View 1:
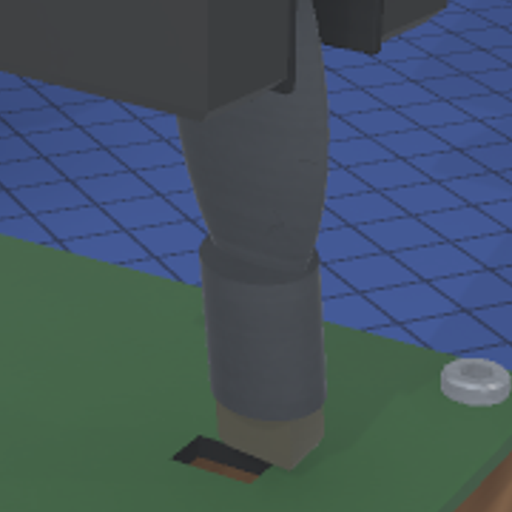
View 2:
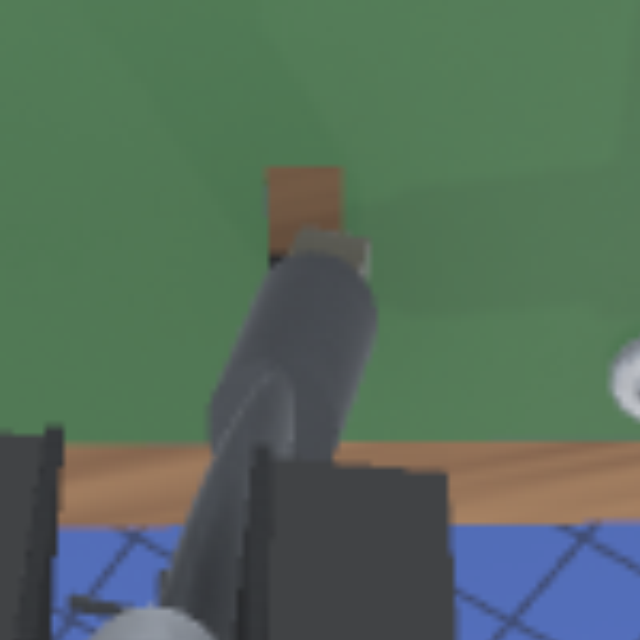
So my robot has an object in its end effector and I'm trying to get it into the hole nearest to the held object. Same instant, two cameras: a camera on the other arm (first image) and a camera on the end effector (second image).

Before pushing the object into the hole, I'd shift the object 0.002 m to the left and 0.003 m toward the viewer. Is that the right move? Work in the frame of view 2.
Not yet. Swing the object's back end 11 deg to the right, pivoting on its leading end. Twist it 7 deg anticlockwise, as seen from its back end. Then make that move, and slide it straight in.
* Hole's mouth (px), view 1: (224, 459)
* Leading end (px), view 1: (272, 444)
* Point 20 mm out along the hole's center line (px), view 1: (232, 227)
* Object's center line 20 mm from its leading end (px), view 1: (257, 233)
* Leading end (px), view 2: (332, 274)
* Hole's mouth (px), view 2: (304, 216)
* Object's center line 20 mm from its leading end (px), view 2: (264, 447)
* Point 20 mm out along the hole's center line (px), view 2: (302, 387)
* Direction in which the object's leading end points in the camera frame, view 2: [0.24, -0.51, 0.82]
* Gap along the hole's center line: 0.002 m
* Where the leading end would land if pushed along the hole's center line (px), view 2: (332, 262)
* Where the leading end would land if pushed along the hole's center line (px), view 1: (271, 461)
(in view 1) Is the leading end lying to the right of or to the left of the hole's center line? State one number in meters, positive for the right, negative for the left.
0.004
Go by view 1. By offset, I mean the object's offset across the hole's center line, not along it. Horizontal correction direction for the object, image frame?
left
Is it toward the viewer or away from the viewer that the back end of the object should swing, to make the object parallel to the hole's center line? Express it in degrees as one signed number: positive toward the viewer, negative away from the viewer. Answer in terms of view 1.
-10
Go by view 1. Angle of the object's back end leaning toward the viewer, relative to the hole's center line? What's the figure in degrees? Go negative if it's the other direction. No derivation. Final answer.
10
